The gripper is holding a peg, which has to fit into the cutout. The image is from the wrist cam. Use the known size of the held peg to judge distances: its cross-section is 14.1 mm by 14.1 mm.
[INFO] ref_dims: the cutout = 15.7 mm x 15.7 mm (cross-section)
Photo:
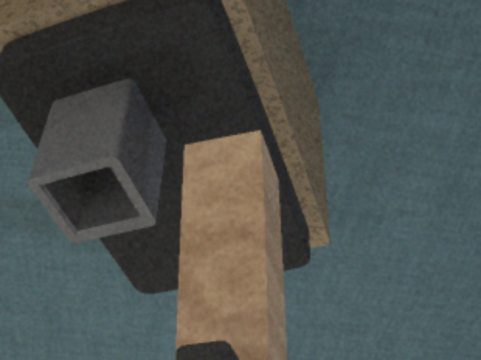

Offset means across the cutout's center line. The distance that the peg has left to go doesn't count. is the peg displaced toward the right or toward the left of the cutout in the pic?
toward the right

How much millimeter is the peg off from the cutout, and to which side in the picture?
26.4 mm to the right

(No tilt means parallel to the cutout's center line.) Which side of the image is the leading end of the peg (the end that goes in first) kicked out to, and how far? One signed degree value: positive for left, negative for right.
3°

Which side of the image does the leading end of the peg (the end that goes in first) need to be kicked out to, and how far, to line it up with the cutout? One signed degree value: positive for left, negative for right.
-3°

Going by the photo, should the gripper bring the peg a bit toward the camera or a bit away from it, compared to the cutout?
A bit away from the camera, 23.0 mm.

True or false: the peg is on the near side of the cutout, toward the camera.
True

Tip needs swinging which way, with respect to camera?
Away from the camera.

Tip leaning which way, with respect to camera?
Toward the camera.
